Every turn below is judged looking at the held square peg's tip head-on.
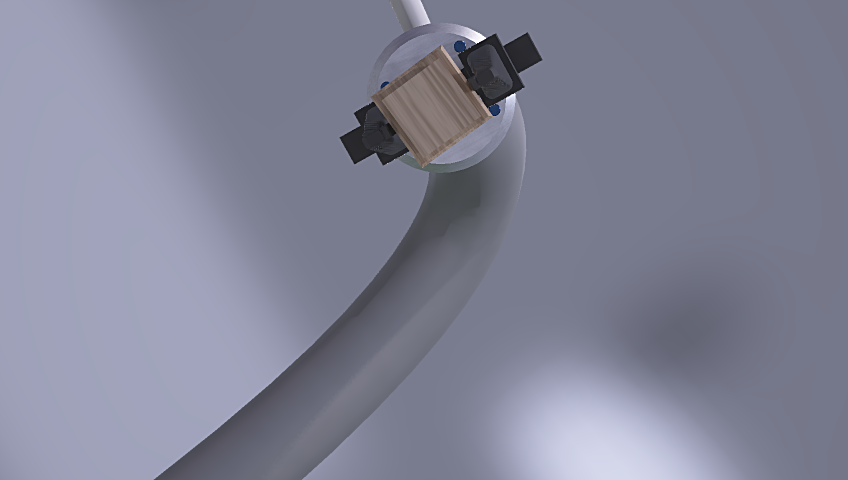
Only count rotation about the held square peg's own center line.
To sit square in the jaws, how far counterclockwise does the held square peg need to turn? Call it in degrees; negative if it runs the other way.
-7.1
